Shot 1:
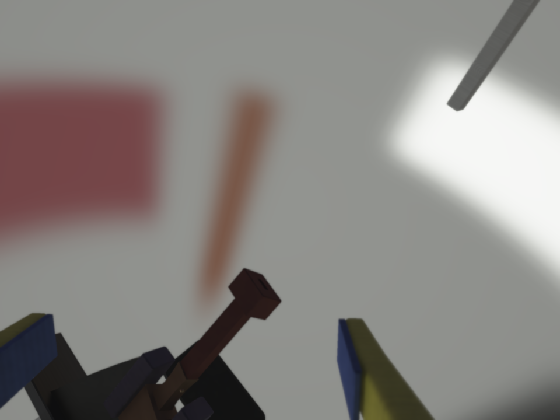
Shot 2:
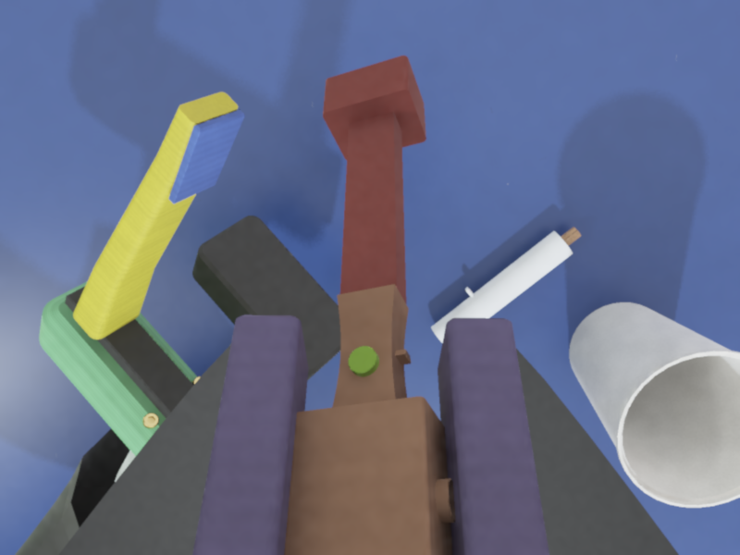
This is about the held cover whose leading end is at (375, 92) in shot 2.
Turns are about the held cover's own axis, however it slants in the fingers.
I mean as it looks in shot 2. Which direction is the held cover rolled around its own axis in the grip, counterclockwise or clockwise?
counterclockwise
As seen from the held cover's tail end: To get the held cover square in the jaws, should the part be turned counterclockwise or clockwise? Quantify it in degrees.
clockwise, 20°
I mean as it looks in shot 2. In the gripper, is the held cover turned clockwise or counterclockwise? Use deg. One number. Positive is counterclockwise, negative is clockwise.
20
